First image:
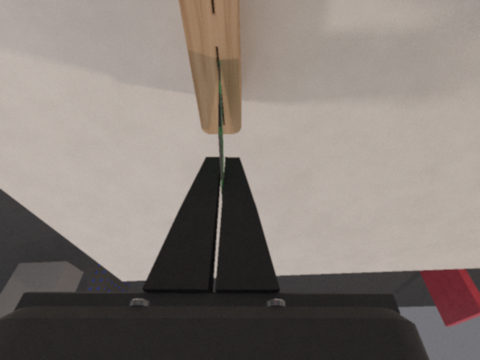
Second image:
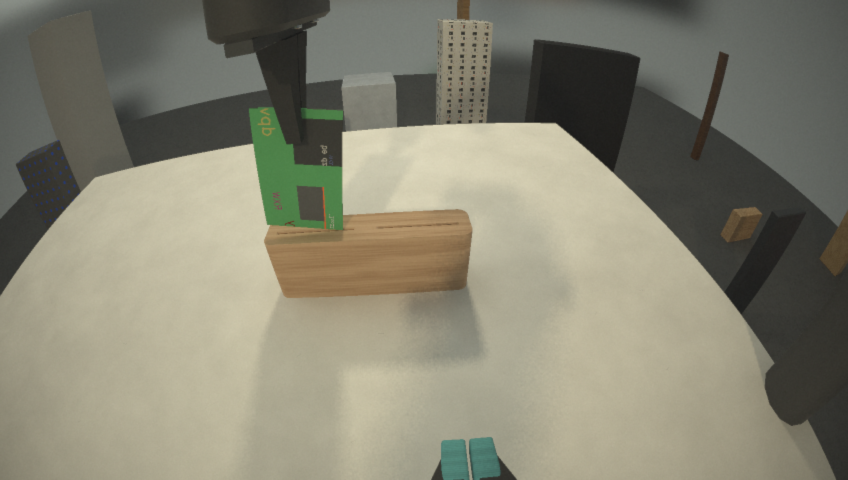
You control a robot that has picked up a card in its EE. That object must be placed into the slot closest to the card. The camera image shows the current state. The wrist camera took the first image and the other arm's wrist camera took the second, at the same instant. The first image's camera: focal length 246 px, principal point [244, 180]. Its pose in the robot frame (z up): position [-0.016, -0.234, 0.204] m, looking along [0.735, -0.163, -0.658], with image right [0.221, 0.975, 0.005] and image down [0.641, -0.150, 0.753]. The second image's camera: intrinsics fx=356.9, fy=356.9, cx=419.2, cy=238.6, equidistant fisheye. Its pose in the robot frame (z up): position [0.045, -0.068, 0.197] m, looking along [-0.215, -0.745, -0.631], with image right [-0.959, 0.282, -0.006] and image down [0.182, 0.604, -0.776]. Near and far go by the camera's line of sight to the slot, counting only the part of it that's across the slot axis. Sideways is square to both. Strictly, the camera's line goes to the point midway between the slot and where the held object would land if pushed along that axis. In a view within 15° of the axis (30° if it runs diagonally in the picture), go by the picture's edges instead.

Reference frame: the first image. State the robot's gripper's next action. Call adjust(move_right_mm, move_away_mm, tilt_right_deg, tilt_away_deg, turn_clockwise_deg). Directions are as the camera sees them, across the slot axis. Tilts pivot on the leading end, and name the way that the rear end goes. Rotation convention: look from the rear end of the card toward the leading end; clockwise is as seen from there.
adjust(-1.1, -6.6, -3, 8, -3)
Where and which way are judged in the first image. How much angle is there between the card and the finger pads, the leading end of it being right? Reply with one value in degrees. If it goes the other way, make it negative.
-4
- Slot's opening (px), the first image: [220, 90]
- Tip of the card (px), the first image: [221, 103]
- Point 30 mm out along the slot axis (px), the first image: [217, 117]
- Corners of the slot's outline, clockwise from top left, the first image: [215, 48], [217, 48], [224, 123], [223, 123]
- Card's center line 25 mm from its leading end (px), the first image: [221, 121]
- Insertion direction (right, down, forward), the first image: [-0.01, -0.75, 0.66]
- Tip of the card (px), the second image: [304, 227]
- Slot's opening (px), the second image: [314, 231]
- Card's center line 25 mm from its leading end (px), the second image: [301, 197]
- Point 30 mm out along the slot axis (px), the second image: [306, 193]
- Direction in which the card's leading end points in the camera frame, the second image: [-0.12, 0.73, 0.67]
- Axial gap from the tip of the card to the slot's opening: 3.6 mm
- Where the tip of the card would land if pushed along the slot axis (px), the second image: [305, 231]
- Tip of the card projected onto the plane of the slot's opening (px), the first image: [221, 100]
